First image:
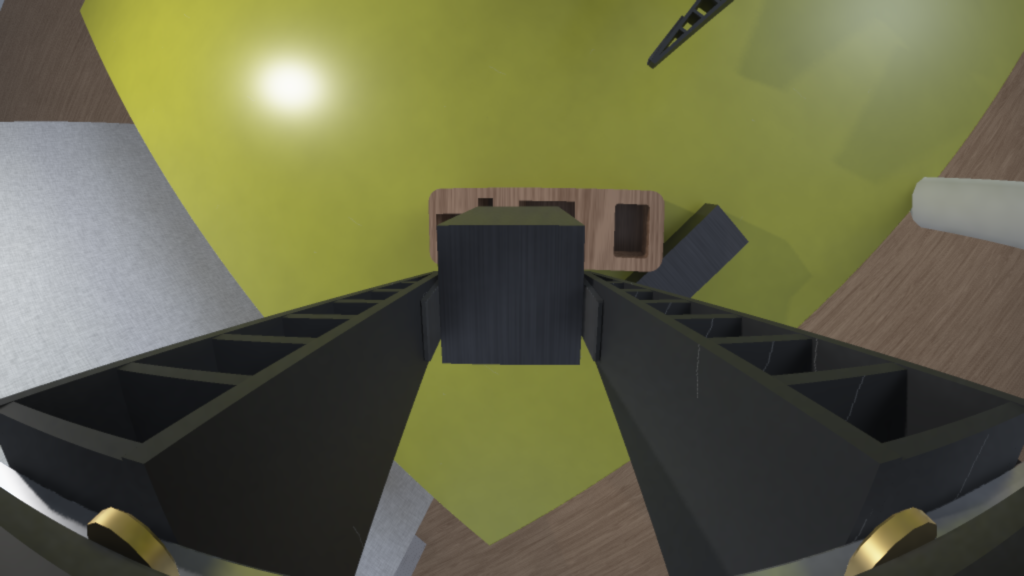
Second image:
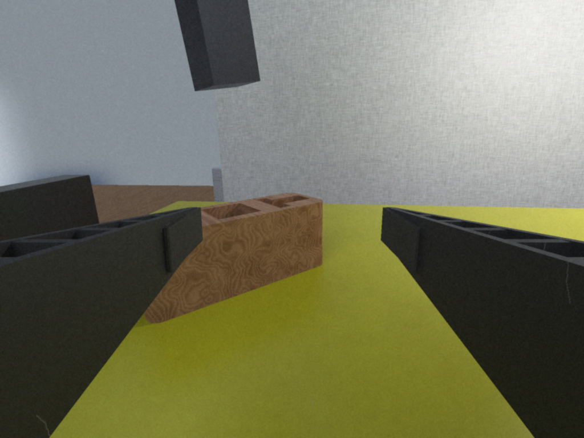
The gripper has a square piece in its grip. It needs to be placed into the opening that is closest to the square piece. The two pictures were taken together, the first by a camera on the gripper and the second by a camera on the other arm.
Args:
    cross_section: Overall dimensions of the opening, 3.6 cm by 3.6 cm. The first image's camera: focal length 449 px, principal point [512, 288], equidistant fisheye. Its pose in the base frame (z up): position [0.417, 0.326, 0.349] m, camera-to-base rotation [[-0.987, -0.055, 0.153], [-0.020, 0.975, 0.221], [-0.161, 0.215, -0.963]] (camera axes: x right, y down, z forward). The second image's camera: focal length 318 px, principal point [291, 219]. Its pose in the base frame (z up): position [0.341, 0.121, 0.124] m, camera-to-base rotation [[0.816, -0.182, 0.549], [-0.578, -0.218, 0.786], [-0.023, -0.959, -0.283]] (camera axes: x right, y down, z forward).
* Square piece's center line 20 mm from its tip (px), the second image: [221, 55]
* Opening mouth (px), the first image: [546, 228]
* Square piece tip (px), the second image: [226, 86]
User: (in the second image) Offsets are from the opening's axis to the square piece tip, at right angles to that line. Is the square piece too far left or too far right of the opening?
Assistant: right
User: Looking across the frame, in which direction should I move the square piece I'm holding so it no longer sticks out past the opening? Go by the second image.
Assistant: To the left.
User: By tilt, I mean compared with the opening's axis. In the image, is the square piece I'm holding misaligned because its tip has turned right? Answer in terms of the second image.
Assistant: Yes
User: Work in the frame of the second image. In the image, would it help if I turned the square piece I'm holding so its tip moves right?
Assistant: No
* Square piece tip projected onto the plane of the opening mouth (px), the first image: [538, 228]
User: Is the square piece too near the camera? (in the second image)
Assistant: No
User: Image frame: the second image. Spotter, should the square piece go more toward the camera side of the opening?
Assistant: Yes
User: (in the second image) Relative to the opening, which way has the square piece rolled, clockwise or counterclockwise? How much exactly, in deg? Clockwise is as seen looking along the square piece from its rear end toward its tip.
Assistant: 0 degrees
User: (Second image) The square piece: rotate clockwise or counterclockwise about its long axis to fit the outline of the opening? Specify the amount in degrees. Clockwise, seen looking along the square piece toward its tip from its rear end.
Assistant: 0 degrees
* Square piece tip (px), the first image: [517, 246]
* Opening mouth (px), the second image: [230, 210]
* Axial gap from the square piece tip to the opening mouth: 93 mm
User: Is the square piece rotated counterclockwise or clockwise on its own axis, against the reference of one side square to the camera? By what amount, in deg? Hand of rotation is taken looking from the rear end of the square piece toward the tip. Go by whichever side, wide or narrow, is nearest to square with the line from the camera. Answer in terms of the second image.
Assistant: 26 degrees counterclockwise
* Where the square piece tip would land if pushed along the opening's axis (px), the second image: [236, 209]
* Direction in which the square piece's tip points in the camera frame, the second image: [0.13, 0.93, 0.35]
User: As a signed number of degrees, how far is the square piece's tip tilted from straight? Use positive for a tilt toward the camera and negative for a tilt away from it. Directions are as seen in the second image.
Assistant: -3°
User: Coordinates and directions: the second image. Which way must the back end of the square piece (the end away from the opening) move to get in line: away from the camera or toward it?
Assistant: Away from the camera
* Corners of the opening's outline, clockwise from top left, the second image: [200, 209], [240, 202], [261, 210], [218, 219]
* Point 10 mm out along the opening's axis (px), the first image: [545, 230]
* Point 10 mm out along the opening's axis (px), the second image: [229, 198]
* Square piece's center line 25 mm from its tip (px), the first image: [516, 255]
